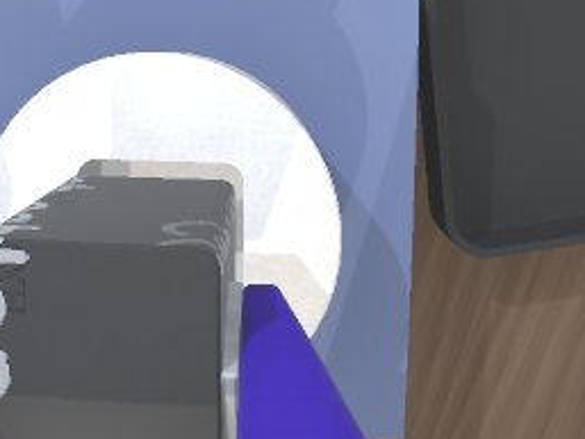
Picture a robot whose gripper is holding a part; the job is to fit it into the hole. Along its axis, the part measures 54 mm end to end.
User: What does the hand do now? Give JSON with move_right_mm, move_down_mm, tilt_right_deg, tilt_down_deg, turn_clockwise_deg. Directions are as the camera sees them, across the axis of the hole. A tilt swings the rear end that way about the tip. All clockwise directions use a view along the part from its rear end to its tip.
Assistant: {"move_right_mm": -0.5, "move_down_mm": 0.8, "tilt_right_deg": 0, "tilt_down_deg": 0, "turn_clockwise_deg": 0}
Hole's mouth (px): [159, 244]
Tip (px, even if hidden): [150, 261]
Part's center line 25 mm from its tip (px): [129, 300]
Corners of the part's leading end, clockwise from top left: [69, 176], [233, 182], [232, 341], [72, 334]
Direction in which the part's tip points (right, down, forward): [-0.09, -0.01, 1.00]
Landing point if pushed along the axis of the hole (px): [162, 239]
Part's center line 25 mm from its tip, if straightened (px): [129, 300]
